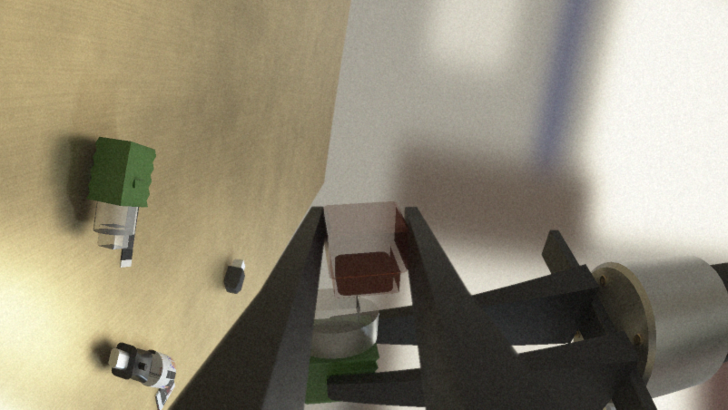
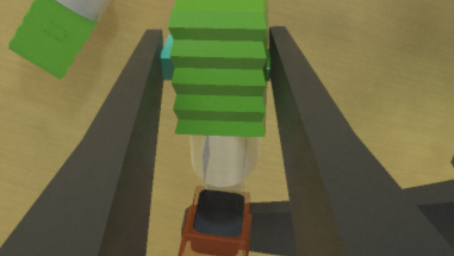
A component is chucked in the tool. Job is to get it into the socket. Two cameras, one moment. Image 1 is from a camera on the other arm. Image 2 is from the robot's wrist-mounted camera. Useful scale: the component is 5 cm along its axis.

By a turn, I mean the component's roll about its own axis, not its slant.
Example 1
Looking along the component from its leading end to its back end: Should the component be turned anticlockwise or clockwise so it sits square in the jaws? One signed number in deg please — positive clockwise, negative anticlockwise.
+6
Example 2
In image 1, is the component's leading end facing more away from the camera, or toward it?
toward
